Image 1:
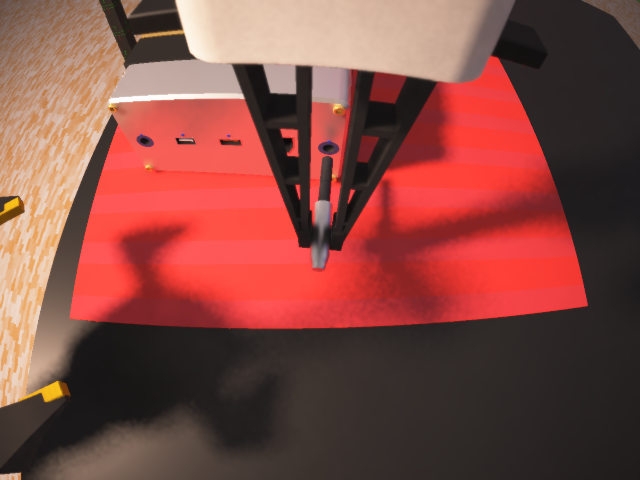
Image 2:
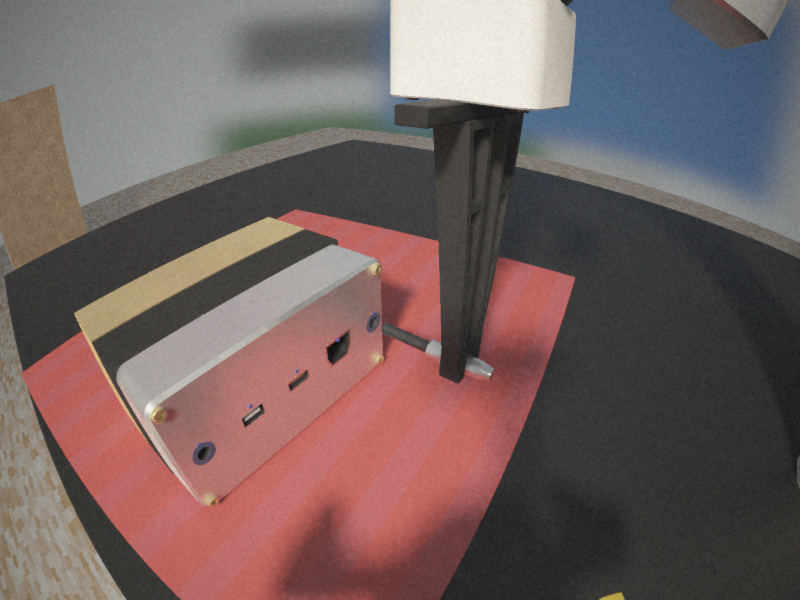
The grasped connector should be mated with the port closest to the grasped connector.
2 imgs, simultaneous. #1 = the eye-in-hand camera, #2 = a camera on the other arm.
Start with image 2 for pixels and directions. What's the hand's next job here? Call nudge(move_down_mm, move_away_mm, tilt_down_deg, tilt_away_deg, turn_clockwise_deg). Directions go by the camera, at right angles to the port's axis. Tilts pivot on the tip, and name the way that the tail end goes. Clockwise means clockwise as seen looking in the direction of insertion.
nudge(-0.1, 0.0, 0, 0, 0)

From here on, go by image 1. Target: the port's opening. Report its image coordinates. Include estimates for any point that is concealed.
[328, 148]

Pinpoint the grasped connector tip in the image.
[327, 158]

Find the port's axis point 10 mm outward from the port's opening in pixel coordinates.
[327, 162]

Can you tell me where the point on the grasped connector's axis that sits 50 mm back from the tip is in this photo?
[320, 240]

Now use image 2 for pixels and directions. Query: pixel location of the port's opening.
[373, 322]

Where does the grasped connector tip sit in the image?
[383, 327]

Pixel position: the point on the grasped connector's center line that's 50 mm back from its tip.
[464, 363]

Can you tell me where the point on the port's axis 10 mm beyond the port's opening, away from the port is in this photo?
[387, 329]

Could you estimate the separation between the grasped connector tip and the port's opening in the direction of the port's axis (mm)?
7 mm

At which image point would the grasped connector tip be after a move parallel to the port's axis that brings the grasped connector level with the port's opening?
[373, 322]

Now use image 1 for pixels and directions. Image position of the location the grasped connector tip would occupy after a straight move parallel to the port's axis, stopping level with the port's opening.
[328, 148]
